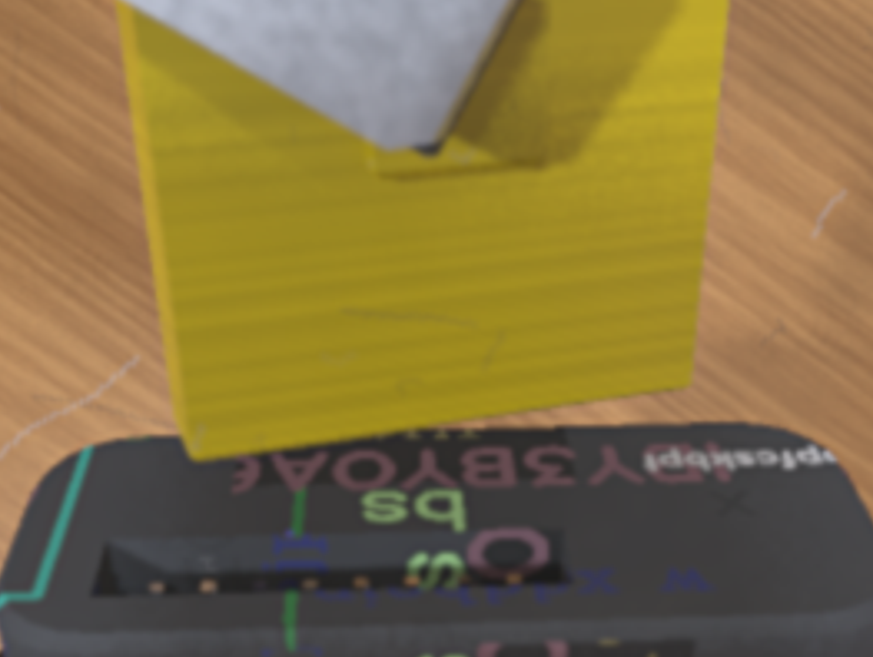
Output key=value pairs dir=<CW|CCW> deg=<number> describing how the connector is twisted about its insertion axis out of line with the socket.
dir=CCW deg=16.8

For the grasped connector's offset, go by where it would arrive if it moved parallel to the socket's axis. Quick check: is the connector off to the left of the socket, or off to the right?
It's off to the right.

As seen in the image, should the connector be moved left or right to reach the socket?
Left

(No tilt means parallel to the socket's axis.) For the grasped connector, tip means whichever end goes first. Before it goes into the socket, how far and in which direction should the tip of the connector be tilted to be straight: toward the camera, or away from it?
6.1° away from the camera

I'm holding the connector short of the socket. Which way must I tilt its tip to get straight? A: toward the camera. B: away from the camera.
B

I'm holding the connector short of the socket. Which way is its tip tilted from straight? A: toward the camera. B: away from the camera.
A
